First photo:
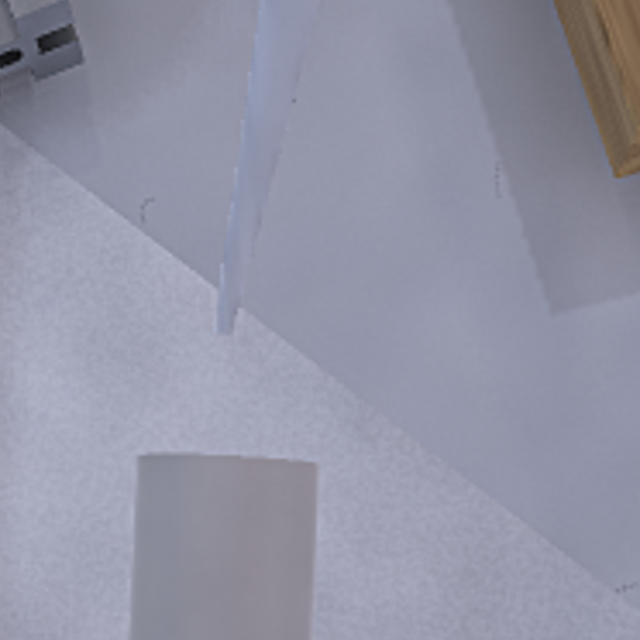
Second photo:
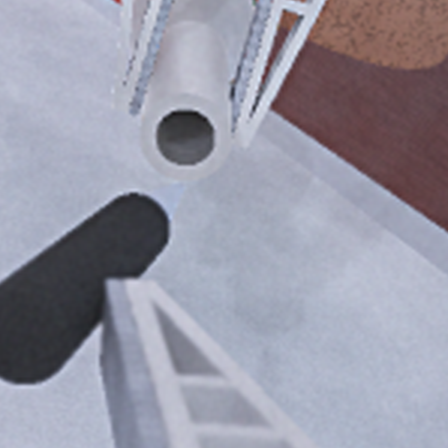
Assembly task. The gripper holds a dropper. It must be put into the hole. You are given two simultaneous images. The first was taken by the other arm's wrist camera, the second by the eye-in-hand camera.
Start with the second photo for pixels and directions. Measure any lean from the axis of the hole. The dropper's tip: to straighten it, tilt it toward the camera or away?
Toward, by 12°.
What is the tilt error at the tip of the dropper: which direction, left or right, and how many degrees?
Right, 6°
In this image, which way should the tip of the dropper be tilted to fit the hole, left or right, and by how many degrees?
Left, 6 degrees
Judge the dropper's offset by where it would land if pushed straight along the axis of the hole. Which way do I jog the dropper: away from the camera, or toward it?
toward
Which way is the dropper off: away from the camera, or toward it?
away
